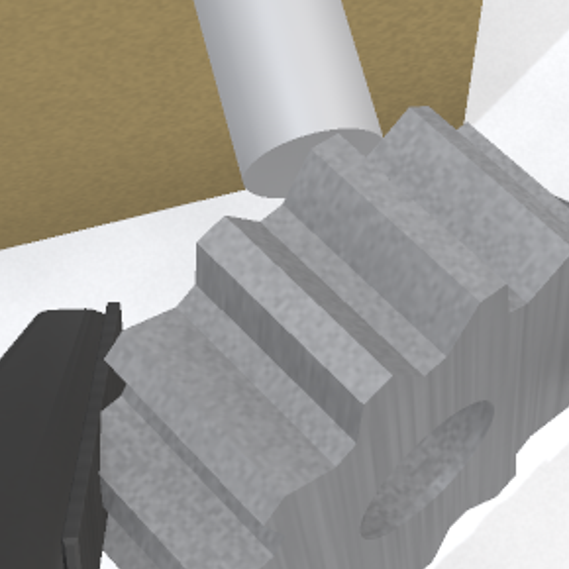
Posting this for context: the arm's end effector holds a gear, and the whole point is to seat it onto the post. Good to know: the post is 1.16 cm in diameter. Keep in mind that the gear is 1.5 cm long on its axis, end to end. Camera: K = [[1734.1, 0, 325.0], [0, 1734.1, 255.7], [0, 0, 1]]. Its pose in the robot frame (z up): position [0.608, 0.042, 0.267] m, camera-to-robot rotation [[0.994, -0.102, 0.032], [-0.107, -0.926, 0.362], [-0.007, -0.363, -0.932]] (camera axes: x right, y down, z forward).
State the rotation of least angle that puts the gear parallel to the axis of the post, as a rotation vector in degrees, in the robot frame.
[8, 1, -28]
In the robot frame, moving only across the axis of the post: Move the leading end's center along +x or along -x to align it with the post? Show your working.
Move right ≈ 5.7 mm, along [0.98, 0.15, 0.08]
Move farther from the camera ≈ 8.6 mm, along [0.08, 0.01, -1.00]
x: 5.7 × 0.98 + 8.6 × 0.08 = 6.3 mm
Final answer: +x
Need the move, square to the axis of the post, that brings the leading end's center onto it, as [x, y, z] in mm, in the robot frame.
[6.2, 1.0, -8.1]
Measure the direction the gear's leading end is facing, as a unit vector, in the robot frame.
[-0.59, 0.80, -0.13]
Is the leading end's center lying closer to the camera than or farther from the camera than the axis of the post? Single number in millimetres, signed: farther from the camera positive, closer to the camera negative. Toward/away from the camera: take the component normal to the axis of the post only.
-8.6
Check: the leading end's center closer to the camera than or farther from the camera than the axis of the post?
Closer
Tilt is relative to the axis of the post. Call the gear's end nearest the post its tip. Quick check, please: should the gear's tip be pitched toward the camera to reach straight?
Yes
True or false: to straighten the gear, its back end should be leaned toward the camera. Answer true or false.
false
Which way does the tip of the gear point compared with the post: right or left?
Left
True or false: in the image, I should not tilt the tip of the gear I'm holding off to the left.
True
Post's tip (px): (314, 164)
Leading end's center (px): (282, 328)
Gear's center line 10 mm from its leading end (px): (378, 422)
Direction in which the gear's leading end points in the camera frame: [-0.67, -0.63, 0.39]
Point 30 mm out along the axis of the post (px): (419, 526)
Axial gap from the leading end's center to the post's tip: 15.4 mm
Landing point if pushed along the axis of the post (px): (231, 140)
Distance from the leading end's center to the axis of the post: 10.3 mm
